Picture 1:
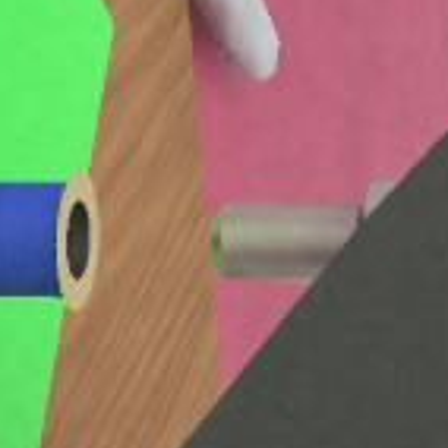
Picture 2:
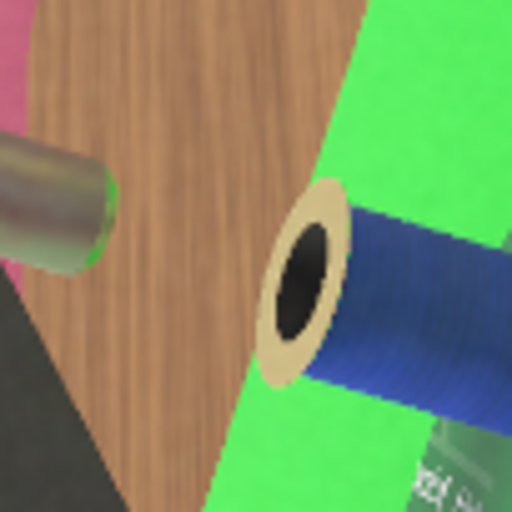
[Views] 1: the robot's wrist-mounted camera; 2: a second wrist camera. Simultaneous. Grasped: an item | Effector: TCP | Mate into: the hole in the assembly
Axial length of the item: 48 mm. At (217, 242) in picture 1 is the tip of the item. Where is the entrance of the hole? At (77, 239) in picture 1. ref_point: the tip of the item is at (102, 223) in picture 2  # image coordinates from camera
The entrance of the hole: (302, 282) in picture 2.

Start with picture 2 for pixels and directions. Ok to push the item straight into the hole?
Yes. It's lined up and straight, so push it straight in.
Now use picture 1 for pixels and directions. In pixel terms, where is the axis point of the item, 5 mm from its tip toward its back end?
(287, 243)
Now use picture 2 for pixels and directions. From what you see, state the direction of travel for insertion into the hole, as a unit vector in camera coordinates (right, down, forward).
[0.94, 0.29, 0.16]
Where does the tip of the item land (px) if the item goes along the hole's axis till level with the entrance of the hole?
(302, 283)
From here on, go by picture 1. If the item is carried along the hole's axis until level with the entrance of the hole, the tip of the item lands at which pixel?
(77, 239)
